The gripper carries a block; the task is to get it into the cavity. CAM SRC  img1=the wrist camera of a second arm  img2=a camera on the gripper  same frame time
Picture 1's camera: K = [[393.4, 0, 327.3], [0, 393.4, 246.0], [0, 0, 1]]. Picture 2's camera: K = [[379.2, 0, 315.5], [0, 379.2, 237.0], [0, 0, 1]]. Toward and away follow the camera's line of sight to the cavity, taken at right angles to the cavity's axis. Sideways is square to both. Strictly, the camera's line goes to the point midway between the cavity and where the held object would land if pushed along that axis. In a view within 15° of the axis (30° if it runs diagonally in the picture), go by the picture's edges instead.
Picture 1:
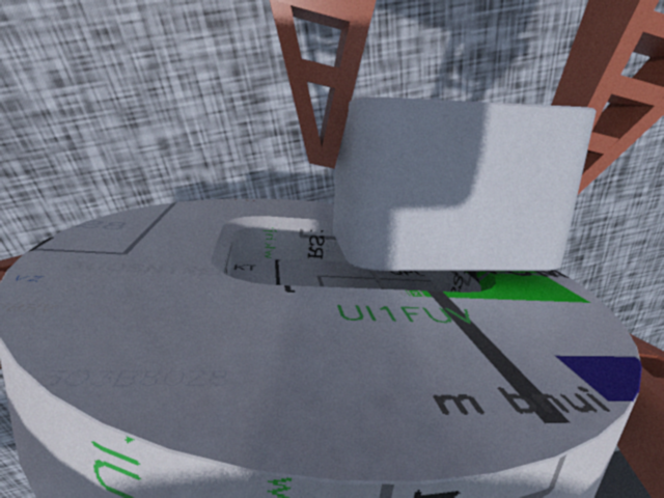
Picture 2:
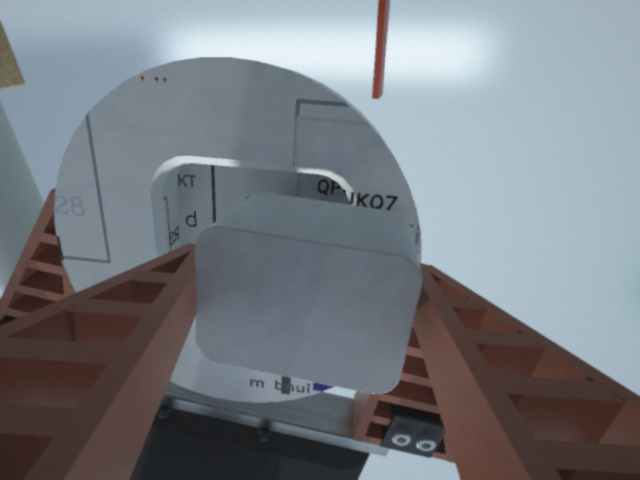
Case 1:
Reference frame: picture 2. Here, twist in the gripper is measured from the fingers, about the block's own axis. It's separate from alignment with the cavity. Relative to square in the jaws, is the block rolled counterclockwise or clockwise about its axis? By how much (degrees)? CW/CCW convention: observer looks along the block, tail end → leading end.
0°
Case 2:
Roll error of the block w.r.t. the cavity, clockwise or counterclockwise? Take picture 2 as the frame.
Clockwise
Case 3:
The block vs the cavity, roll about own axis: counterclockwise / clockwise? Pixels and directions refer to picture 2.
Clockwise
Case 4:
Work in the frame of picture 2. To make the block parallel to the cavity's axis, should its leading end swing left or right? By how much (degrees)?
Left, 4°
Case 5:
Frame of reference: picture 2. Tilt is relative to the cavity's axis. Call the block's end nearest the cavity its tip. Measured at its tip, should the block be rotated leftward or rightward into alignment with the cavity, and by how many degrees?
Leftward, 4°
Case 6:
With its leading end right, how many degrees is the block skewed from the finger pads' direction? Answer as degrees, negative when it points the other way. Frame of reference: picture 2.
+10
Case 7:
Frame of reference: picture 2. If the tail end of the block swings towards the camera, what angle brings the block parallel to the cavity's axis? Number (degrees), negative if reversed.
-1
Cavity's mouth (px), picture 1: (347, 246)
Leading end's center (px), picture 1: (434, 246)
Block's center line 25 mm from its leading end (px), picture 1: (451, 113)
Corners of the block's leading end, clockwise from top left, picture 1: (330, 227), (490, 229), (573, 270), (350, 271)
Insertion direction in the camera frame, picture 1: [-0.11, 0.94, 0.31]
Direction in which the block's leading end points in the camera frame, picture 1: [-0.04, 0.96, 0.29]
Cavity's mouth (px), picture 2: (252, 241)
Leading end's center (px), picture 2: (321, 257)
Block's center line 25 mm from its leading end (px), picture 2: (300, 311)
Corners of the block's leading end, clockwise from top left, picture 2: (246, 189), (414, 213), (391, 322), (241, 295)
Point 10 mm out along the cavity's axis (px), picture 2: (240, 258)
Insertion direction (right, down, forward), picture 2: [0.10, -0.37, 0.92]
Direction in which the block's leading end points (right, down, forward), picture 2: [0.16, -0.33, 0.93]
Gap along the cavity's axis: 1.7 mm
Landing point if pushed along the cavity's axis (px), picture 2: (321, 254)
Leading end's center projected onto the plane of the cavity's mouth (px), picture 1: (433, 254)
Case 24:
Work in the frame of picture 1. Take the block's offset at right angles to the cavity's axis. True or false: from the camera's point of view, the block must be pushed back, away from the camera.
False
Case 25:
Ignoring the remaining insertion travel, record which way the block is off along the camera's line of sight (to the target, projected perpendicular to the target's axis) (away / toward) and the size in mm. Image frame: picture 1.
Away, 4.2 mm
